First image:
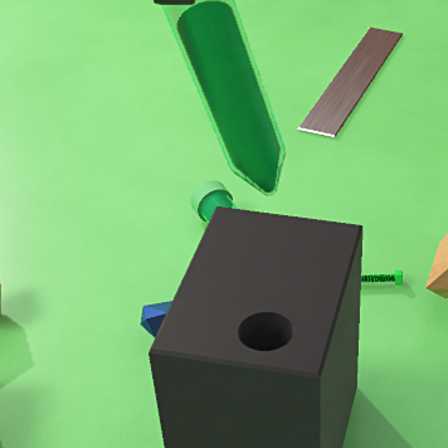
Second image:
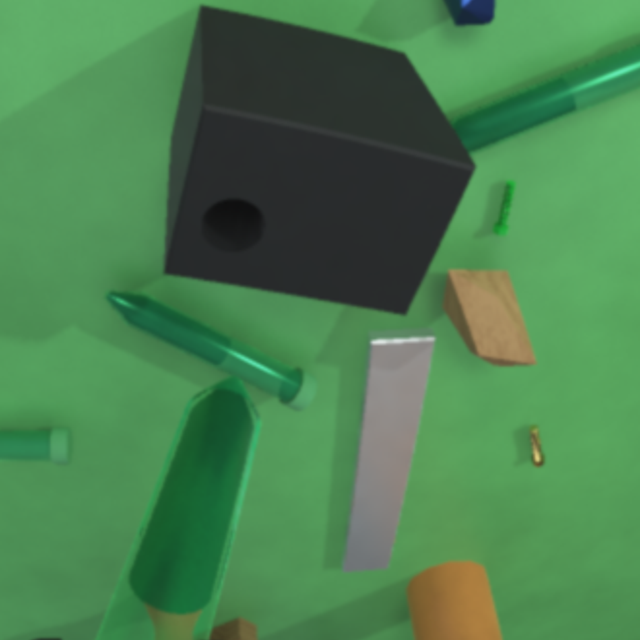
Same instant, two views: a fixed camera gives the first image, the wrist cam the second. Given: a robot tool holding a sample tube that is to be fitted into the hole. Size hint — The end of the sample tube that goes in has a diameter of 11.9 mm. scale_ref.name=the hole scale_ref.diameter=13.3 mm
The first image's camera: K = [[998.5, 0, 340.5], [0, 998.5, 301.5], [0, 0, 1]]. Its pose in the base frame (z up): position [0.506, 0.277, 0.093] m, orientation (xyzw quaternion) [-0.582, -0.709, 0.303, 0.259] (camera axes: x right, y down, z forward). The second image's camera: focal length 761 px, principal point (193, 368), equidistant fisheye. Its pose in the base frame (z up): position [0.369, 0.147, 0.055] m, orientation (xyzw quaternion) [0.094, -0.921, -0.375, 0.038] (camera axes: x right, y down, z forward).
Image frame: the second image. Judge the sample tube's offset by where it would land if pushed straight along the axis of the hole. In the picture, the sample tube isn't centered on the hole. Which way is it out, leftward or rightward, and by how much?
Leftward, 2 mm
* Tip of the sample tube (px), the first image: (270, 190)
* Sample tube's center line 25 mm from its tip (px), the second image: (203, 480)
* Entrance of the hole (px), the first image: (265, 331)
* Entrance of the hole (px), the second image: (233, 226)
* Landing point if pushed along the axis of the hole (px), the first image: (276, 335)
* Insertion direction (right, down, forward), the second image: [0.00, -0.70, 0.72]
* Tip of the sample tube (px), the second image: (233, 383)
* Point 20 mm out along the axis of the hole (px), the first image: (262, 267)
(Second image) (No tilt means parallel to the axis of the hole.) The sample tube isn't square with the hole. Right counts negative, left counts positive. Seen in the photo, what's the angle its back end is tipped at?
11°
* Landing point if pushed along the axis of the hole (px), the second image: (225, 236)
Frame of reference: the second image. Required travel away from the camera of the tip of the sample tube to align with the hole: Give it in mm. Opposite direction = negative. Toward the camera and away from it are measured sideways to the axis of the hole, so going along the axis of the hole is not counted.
-2
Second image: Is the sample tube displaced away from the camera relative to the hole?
Yes
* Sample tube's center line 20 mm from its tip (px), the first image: (244, 122)
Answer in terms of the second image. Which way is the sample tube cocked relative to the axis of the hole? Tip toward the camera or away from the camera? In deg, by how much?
13° away
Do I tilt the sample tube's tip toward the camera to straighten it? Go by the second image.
Yes.
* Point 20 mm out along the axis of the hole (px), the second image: (237, 286)
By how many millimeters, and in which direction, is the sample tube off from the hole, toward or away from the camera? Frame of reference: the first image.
2 mm toward the camera
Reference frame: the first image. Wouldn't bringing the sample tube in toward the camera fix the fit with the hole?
No
